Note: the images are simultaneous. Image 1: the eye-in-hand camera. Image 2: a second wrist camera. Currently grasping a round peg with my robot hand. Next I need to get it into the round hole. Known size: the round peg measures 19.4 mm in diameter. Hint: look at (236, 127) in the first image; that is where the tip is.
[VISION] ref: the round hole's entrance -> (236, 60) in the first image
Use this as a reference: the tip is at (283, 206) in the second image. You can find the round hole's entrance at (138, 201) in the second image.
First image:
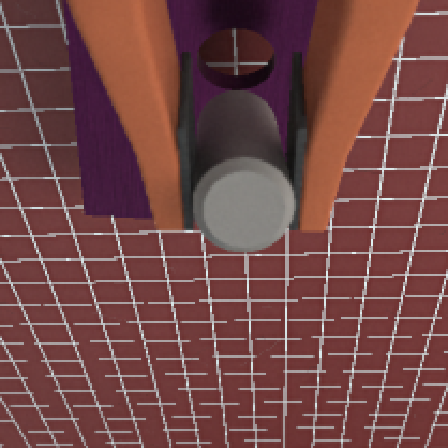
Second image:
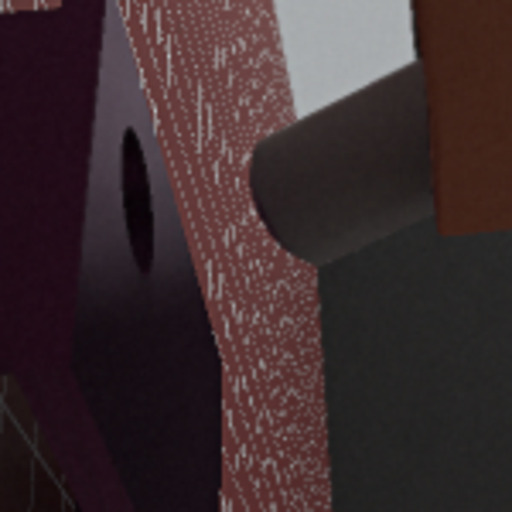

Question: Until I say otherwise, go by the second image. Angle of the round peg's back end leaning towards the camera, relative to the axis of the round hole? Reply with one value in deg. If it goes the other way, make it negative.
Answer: 22
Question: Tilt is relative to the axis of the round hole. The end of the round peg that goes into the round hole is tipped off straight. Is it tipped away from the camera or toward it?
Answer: away
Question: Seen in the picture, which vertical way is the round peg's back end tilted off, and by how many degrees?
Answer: Up, 18°
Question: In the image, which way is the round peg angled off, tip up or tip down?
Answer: Tip down
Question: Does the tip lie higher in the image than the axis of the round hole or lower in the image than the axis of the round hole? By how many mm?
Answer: lower, 3 mm
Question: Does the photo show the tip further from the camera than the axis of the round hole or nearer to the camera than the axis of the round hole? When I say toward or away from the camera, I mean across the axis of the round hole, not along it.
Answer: further
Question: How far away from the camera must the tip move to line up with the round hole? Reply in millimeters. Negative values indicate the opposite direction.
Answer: -4
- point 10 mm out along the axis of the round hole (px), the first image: (236, 87)
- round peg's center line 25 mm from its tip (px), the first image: (239, 160)
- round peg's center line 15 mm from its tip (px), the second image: (373, 162)
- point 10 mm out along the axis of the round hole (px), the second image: (213, 193)
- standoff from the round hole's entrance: 19 mm
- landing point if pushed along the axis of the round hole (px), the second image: (145, 221)
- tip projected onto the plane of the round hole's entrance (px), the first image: (236, 74)
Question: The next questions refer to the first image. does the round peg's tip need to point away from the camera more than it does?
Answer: no
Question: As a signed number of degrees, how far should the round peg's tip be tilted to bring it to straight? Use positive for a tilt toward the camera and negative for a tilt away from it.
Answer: +29°
